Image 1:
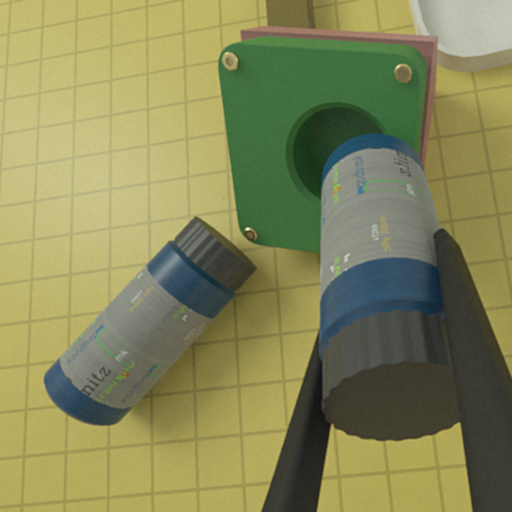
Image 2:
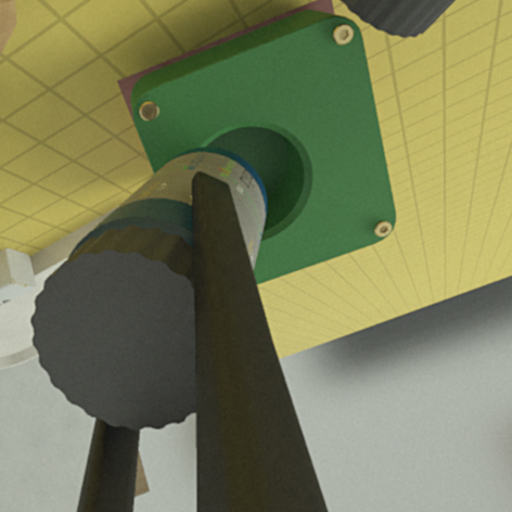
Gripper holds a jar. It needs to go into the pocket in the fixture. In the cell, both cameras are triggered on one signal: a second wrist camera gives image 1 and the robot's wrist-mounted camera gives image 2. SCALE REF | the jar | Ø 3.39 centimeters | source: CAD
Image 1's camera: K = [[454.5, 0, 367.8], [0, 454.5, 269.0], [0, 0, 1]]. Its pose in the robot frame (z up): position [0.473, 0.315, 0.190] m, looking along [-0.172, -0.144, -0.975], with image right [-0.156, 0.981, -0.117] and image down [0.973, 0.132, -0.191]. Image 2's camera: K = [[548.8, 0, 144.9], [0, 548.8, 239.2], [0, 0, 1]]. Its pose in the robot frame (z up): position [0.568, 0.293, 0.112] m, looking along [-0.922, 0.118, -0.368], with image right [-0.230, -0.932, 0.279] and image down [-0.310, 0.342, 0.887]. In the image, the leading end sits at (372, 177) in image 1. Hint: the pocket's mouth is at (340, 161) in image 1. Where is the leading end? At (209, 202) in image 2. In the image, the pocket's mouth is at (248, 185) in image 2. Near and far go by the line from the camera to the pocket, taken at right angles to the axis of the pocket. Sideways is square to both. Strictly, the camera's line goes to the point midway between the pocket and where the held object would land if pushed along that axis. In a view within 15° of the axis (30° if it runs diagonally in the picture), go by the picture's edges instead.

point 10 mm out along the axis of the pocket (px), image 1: (332, 171)
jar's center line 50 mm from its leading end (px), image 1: (386, 285)
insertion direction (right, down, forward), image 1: [0.19, -0.52, 0.83]
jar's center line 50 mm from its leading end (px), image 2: (171, 265)
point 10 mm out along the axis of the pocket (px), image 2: (255, 198)
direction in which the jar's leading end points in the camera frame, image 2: [0.27, -0.33, 0.91]
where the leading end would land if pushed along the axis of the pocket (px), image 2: (206, 195)
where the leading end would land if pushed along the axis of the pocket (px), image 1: (376, 171)
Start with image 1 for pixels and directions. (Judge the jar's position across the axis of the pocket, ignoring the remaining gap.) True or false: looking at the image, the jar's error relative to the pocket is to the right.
True
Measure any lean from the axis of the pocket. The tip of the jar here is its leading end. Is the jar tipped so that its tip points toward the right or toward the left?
Its tip points toward the left.
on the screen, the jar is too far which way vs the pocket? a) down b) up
a
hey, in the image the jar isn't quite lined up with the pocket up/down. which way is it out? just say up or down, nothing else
down
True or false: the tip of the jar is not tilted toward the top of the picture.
False
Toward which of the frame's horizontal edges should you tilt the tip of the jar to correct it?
Toward the bottom edge
